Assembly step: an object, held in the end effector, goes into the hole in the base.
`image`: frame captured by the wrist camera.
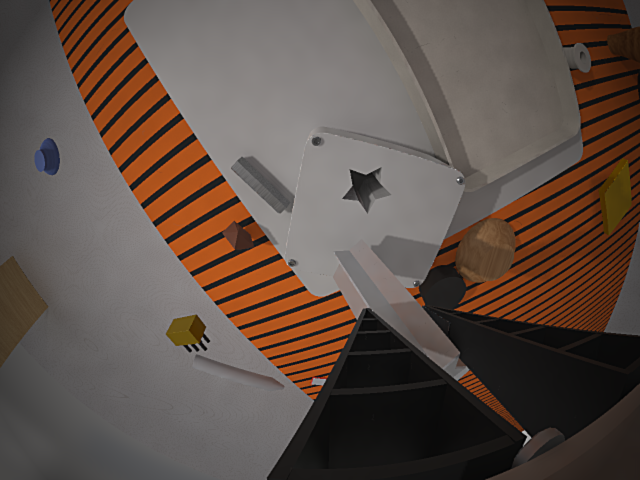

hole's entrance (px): (366, 189)
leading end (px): (352, 260)
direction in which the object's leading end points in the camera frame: [-0.28, -0.45, 0.85]
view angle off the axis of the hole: 20°
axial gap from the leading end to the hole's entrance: 14.3 mm
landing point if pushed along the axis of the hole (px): (349, 248)
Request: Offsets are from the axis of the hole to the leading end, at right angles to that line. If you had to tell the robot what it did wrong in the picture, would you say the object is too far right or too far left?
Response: I'd say it's too far left.
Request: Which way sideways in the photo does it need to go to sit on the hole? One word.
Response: right
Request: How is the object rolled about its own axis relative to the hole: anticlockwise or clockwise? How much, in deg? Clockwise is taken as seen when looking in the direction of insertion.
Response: 12° anticlockwise
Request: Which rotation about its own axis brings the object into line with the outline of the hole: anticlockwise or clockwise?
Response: clockwise
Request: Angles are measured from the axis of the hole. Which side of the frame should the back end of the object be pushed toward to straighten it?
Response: Left
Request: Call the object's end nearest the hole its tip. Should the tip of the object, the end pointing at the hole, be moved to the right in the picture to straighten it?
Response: Yes
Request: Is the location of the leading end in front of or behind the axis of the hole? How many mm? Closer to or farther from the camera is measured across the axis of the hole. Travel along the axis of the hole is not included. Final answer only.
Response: 34.1 mm behind
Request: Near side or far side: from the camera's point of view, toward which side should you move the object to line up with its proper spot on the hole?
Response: Near side
